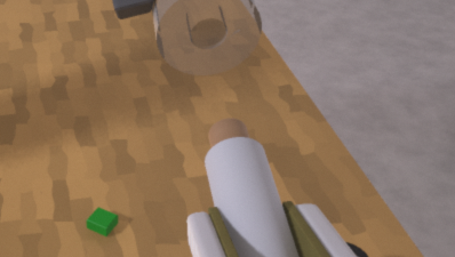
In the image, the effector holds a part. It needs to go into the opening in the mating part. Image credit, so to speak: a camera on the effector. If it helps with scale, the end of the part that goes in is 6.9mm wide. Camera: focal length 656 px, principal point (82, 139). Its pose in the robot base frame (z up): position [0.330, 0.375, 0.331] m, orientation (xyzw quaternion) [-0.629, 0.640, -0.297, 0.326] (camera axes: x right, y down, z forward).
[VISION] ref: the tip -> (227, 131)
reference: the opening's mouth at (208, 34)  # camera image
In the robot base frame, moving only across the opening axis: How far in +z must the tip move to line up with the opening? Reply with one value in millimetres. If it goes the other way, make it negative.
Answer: 6.4
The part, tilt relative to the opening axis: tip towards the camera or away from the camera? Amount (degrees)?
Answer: towards, 1°
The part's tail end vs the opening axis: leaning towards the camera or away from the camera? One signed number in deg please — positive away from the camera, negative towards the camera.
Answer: 1
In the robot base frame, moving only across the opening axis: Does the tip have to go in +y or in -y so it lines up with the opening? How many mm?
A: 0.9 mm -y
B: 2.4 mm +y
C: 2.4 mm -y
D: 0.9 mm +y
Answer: D
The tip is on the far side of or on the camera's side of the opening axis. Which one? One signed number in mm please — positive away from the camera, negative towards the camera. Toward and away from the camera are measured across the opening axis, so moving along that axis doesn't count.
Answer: 6.4
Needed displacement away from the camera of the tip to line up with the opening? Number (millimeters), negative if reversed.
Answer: -6.4
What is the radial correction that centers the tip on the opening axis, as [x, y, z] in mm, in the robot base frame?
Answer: [-0.7, 0.9, 6.4]
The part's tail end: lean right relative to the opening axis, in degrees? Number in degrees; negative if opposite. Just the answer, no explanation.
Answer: 2
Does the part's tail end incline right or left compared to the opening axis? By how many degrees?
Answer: right, 2°
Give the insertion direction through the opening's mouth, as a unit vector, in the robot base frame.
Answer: [0.99, 0.00, 0.11]
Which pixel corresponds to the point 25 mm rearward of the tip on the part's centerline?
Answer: (258, 244)
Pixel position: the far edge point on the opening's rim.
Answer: (212, 48)
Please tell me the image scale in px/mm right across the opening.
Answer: 5.2
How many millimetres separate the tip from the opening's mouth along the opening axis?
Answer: 21.3 mm
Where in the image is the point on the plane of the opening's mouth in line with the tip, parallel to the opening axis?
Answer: (210, 60)
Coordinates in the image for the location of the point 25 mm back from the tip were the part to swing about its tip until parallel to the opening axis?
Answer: (253, 243)
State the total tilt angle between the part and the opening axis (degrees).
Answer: 2°
